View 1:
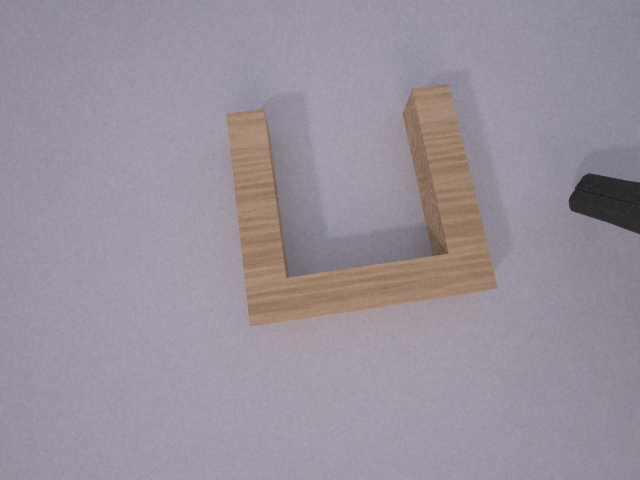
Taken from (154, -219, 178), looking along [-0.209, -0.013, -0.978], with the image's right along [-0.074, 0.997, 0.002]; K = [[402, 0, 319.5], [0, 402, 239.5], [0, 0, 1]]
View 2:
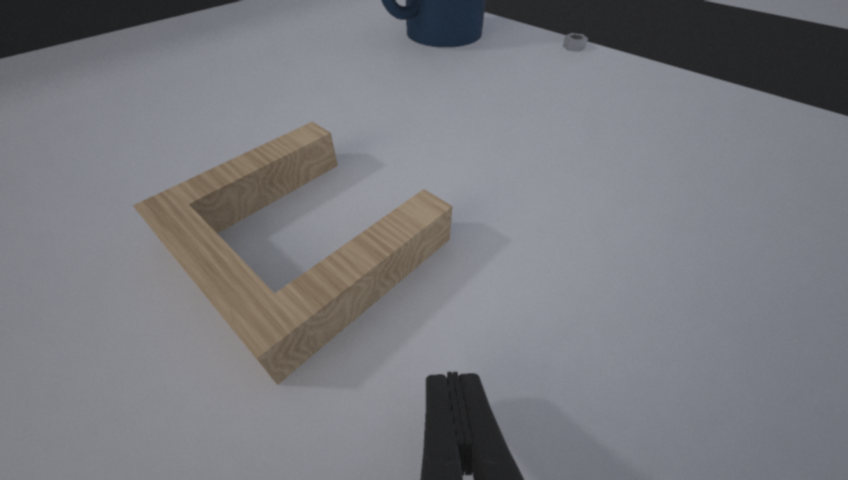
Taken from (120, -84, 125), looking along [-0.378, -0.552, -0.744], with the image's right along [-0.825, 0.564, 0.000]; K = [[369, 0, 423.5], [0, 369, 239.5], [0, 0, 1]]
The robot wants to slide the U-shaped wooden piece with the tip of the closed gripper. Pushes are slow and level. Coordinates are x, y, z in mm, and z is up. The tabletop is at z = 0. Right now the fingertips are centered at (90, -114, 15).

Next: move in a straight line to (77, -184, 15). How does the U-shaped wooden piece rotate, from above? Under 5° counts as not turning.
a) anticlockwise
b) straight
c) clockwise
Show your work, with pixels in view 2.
The push goes from (452, 384) to (375, 226).
In view 2, it goes mostly up.
The center of mass is at (279, 235). Projected to the push's height, it's at (276, 228).
The push's line passes right of the center of mass.
Pushing up, right of the center of mass, turns it counterclockwise.
Answer: a
